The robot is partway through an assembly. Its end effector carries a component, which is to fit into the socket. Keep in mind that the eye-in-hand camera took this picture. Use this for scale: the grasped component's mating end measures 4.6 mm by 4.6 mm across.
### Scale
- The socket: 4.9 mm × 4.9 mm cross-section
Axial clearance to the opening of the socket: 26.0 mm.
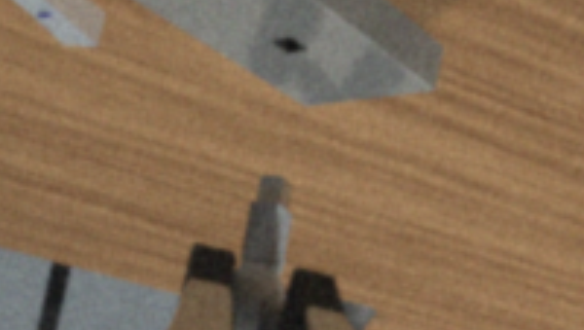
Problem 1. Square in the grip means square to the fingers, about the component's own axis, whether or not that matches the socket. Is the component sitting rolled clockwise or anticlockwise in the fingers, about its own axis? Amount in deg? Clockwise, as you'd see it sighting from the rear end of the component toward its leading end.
Can't tell exactly from this view: probably between 17° clockwise and 38° anticlockwise. I'd look again from closer, or from another side.
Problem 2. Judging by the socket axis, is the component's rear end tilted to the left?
no
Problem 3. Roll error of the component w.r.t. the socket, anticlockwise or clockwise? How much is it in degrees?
Unclear from this view: probably between 56° clockwise and 1° clockwise. A closer look or another angle would help.
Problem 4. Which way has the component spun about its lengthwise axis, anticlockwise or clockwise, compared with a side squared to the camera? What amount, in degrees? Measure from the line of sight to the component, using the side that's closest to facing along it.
Hard to tell from this view: somewhere between 1° clockwise and 54° anticlockwise. I'd look again from closer, or from another side.
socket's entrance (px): (289, 45)
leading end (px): (276, 179)
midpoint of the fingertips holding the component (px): (254, 301)
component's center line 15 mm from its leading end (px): (263, 257)
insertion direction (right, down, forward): [0.20, -0.98, 0.07]
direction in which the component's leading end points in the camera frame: [0.17, -0.98, 0.09]
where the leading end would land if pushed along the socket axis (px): (304, 46)
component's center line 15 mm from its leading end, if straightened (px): (260, 257)
